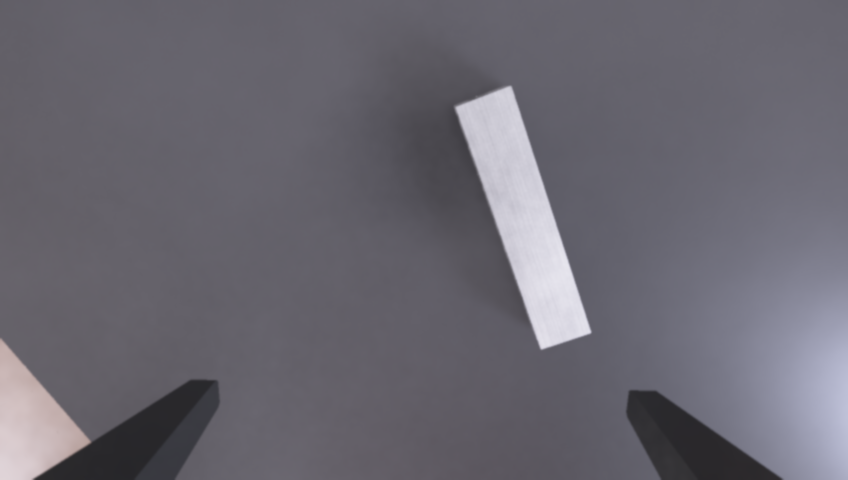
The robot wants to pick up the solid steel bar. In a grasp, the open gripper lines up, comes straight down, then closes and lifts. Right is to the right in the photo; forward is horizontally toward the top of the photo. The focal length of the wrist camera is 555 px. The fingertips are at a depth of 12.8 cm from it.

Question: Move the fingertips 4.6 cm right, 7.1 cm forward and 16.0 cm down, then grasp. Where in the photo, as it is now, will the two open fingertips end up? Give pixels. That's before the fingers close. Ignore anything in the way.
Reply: [424, 81] and [623, 85]

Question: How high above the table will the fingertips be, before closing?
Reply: 0.5 cm

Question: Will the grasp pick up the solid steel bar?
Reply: No.

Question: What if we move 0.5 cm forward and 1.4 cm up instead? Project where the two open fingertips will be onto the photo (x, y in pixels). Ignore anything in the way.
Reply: [190, 404] and [654, 415]
